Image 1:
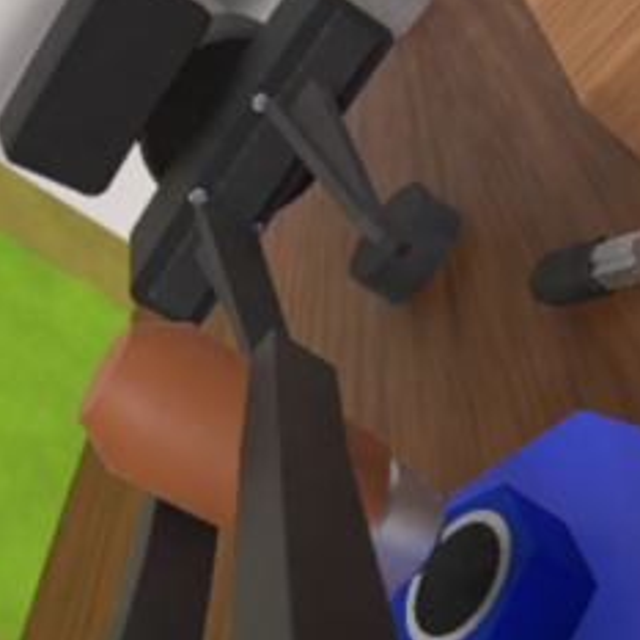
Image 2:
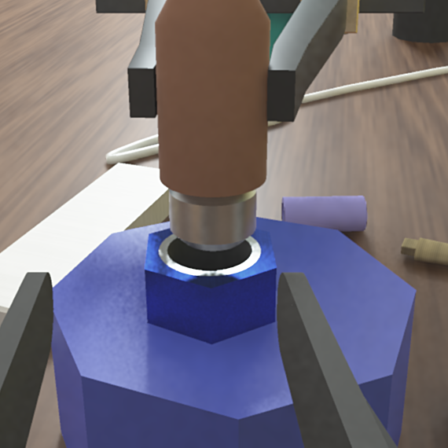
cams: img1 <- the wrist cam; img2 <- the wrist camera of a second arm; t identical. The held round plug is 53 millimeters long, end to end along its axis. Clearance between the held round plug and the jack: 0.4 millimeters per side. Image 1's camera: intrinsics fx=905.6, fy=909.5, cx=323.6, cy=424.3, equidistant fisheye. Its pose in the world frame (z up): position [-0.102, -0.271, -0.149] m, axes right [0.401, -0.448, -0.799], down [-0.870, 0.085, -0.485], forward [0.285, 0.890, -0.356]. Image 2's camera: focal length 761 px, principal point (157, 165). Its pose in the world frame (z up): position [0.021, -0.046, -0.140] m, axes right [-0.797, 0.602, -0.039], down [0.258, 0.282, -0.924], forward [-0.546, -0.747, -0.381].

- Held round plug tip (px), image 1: (416, 542)
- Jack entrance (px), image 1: (455, 578)
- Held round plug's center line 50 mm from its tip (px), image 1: (123, 382)
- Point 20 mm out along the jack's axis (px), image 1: (350, 519)
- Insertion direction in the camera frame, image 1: [0.80, 0.48, 0.36]
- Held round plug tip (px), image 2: (212, 237)
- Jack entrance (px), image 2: (209, 249)
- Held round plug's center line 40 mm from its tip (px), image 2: (212, 52)
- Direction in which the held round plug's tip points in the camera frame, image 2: [0.03, 0.94, 0.35]
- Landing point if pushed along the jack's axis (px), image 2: (213, 262)
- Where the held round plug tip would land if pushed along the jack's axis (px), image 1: (445, 559)
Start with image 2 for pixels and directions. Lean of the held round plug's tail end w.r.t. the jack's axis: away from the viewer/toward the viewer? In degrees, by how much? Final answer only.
Away, 2 degrees
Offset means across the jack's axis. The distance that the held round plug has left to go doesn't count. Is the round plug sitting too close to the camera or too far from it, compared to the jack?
Too close
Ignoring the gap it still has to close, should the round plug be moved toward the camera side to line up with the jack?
No
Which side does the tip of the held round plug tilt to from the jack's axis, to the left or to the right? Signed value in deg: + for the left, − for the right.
+1
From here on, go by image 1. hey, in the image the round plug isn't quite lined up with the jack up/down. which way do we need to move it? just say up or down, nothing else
down
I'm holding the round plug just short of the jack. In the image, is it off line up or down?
up
